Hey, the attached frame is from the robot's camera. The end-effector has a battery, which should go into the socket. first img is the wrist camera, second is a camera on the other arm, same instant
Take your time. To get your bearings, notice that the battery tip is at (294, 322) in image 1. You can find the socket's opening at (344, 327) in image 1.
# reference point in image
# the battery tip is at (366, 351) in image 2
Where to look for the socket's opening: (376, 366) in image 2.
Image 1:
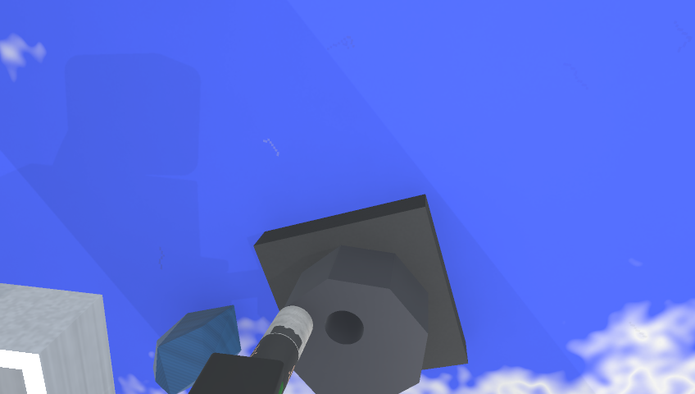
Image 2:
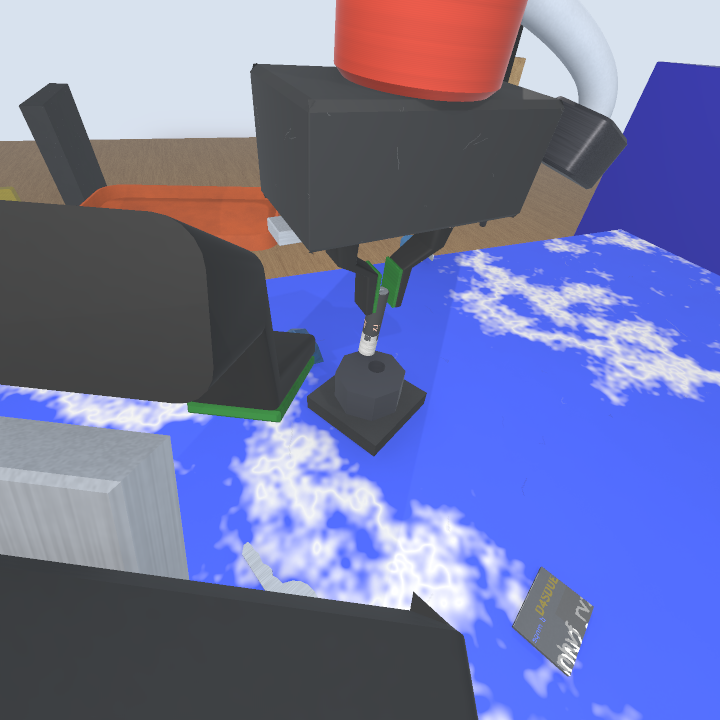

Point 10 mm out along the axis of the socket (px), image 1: (337, 351)
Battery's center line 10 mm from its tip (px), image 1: (284, 341)
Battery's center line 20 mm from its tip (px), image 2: (372, 325)
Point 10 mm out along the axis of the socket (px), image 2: (378, 354)
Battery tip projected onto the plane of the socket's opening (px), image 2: (366, 353)
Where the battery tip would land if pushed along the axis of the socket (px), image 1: (296, 319)

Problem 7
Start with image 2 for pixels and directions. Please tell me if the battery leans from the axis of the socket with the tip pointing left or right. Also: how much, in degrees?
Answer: 5° left

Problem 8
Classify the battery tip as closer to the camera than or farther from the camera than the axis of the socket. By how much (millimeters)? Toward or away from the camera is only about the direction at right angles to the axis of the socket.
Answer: 11 mm farther

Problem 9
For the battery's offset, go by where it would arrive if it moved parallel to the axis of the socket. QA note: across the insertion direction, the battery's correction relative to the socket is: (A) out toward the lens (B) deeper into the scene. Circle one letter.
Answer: A

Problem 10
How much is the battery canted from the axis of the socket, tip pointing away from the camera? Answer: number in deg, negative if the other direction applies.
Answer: -4

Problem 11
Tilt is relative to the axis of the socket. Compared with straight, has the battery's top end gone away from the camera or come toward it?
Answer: Away
